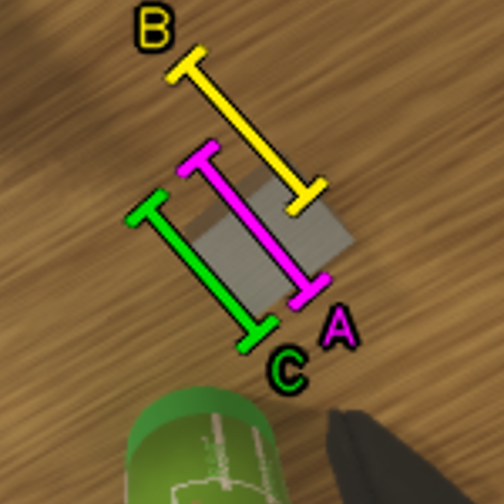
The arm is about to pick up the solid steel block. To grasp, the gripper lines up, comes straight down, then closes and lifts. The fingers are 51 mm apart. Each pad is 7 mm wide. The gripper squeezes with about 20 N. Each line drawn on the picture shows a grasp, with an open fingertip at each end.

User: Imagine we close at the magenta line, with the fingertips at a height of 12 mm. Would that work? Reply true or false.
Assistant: true
